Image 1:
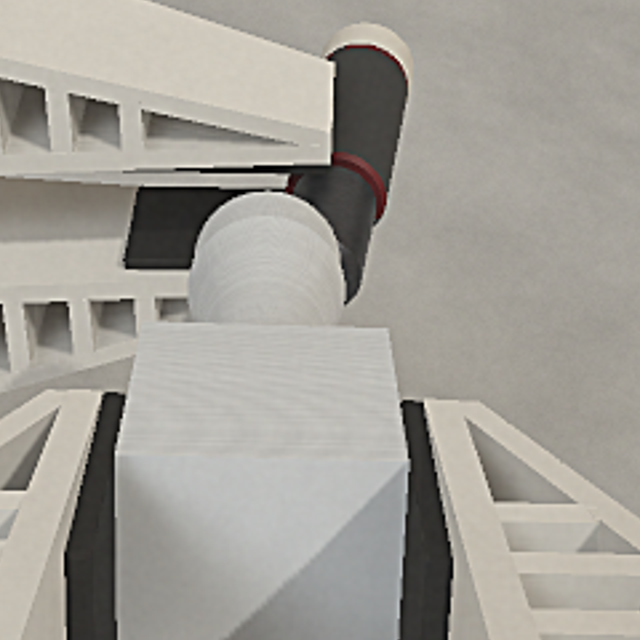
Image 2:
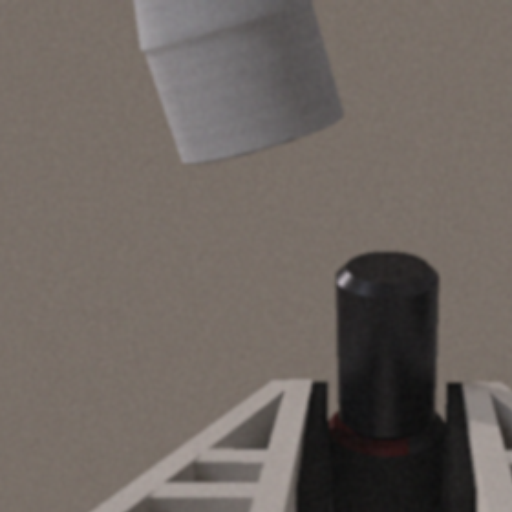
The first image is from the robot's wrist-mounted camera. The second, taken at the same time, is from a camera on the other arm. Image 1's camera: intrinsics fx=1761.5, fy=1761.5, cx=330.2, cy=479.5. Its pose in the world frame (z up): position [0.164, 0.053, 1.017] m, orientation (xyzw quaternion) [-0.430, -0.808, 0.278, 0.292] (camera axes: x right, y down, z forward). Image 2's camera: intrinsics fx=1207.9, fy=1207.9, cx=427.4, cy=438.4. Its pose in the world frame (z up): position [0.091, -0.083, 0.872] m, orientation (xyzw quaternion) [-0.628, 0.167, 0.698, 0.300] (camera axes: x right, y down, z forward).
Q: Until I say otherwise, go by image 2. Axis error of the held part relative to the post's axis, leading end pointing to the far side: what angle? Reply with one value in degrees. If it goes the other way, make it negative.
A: -10

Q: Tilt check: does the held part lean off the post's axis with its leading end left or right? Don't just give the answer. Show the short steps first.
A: Leading end at (264, 139)
10 mm back along its center line: (228, 26)
If it were straight, that would be at (258, 24)
The difference has a component of 31.5 px left
At about 11.68 px/mm, that's 31.5 / 11.68 = 2.7 mm
Its back end leans asin(2.7 / 10) = 16° that way, so its leading end points right
Answer: Right

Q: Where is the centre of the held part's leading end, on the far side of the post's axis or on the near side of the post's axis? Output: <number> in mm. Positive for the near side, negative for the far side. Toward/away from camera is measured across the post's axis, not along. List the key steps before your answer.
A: Image 2: leading end at (264, 139), post at (387, 266)
Image 1: leading end at (267, 261), post at (316, 279)
Let g be the gap along the axis, d the offset away from image 2's camera, and s the offset to the right in image 2
s ≈ -11.3 mm
In image 2 it looks 11.2 mm out along the axis: 0.92 g + 0.39 d + 0.02 s = 11.2
In image 1 it looks -5.4 mm across the axis (right is positive): 0.97 d + 0.24 s = -5.4
Solving: g = 13.6 mm, d = -2.8 mm
Answer: 2.8

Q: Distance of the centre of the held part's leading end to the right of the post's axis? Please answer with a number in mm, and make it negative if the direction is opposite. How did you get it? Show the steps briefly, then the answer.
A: Leading end at (264, 139), post at (387, 266)
Gap along the axis ≈ 13.6 mm
Pushed straight on, it lands at (271, 279)
Its miss has a component of 116.6 px left
Scale that way ≈ 10.33 px/mm
Offset = 116.6 / 10.33 = 11.3 mm
Answer: -11.3
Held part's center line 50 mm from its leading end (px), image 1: (262, 455)
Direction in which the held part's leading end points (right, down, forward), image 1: [-0.02, -0.42, 0.91]
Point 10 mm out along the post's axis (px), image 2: (388, 168)
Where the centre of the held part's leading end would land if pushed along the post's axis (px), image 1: (286, 193)

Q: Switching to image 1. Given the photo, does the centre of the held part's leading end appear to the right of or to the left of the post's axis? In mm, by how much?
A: Left, 5.6 mm

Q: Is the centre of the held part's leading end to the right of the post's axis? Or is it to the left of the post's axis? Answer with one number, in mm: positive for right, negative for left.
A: -5.6

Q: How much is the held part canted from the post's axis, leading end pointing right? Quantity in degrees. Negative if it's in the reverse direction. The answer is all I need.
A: -5
